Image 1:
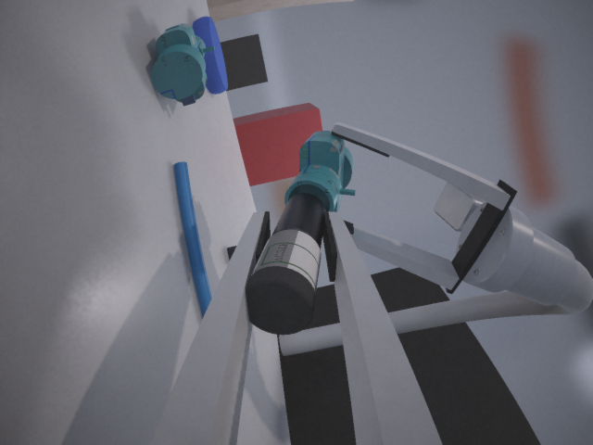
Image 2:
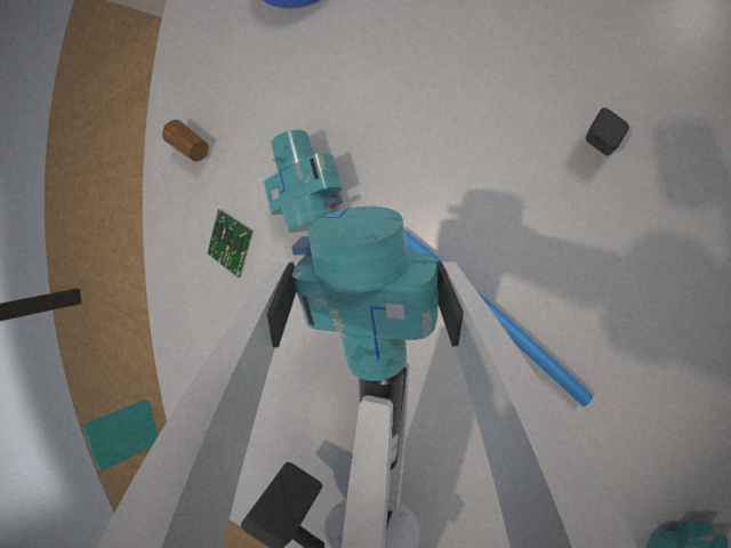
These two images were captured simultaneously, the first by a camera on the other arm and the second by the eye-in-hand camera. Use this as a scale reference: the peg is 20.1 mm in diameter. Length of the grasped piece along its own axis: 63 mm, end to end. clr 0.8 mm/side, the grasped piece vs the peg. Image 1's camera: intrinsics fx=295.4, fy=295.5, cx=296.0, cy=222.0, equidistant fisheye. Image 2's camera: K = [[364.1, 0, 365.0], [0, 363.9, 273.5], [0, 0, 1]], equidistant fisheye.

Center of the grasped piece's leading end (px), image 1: (308, 203)
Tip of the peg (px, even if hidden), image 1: (305, 210)
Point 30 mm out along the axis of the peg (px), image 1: (311, 190)
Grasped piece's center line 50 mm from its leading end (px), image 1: (327, 169)
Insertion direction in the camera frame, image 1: [-0.15, 0.44, -0.89]
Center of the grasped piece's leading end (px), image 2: (376, 358)
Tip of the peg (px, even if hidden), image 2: (381, 365)
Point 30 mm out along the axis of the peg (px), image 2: (382, 307)
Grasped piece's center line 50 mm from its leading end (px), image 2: (360, 257)
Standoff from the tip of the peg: 4.4 mm
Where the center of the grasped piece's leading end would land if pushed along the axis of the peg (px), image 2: (376, 366)
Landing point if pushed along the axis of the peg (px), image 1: (307, 207)
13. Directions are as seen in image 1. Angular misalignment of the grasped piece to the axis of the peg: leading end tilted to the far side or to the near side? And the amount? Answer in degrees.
Far side, 7.0°
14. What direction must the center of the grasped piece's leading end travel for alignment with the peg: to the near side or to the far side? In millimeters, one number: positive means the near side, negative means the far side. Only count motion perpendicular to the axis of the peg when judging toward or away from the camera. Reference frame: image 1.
-2.0
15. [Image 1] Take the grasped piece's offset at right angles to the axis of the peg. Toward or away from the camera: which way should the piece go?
Away from the camera
